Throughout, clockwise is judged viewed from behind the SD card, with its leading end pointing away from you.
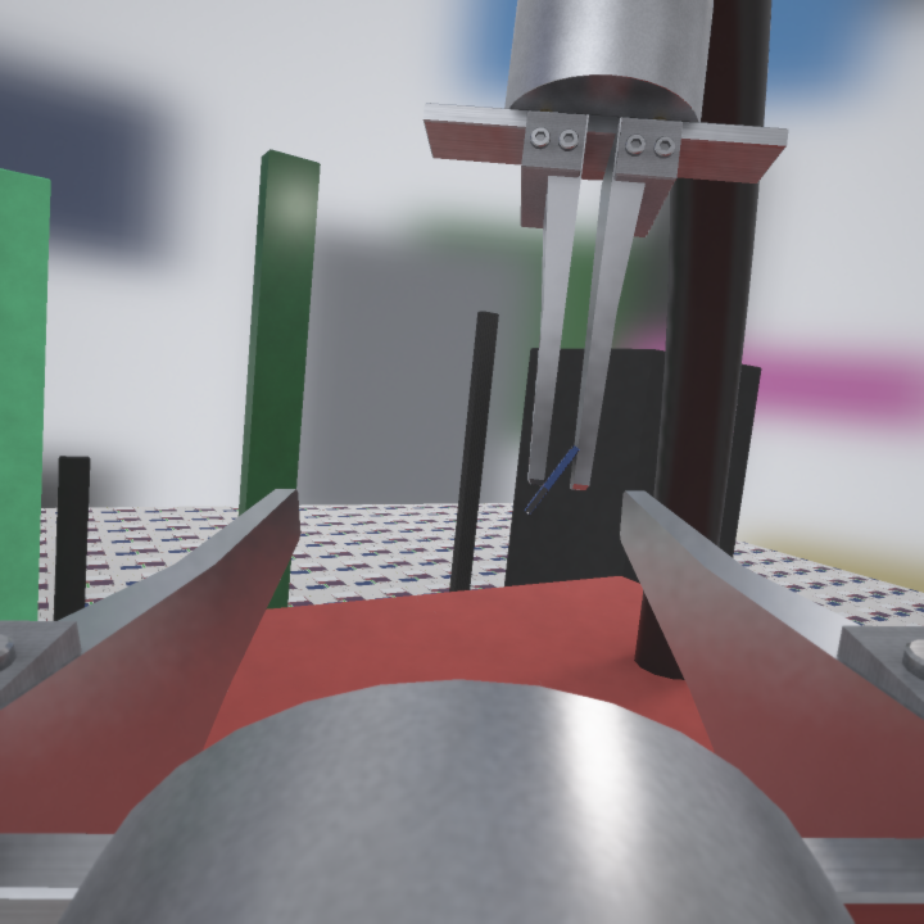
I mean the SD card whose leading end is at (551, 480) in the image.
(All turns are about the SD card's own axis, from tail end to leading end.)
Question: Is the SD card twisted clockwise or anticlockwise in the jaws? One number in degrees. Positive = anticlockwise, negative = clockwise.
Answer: 30
